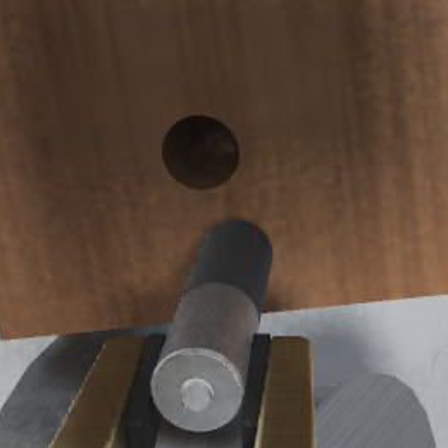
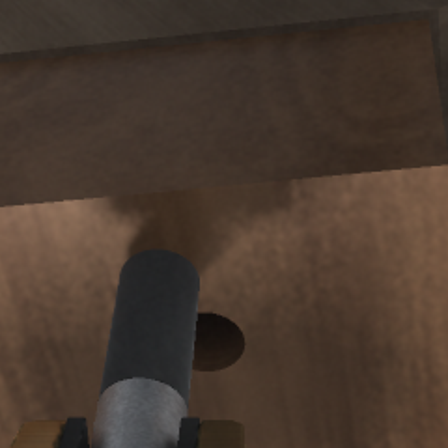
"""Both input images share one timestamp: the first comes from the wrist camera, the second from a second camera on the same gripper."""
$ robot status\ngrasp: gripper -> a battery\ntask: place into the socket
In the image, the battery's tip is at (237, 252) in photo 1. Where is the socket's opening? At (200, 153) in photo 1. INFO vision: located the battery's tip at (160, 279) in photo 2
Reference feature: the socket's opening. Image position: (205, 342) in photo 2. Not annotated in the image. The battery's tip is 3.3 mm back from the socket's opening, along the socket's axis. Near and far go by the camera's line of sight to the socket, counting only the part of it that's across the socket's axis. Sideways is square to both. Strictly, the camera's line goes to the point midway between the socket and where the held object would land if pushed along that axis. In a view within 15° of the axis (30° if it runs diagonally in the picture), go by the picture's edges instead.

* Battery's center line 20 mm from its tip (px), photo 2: (146, 384)
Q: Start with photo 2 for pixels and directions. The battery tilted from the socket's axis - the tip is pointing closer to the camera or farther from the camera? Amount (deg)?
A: 0°
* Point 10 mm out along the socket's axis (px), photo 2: (201, 391)
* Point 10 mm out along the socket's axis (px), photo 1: (191, 173)
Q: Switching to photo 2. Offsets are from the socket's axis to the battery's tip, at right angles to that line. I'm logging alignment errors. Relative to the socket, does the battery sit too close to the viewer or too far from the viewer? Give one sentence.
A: It sits too close to the viewer.
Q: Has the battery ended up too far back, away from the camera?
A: No
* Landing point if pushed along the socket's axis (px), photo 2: (162, 263)
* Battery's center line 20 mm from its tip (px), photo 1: (221, 307)
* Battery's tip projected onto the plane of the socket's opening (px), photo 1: (239, 244)
